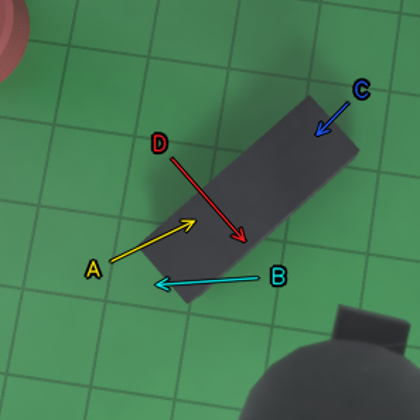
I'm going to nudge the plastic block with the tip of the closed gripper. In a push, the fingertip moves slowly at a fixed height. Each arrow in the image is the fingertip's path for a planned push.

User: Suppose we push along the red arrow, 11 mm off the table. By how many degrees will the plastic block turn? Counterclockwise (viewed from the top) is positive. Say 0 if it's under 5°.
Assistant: 34
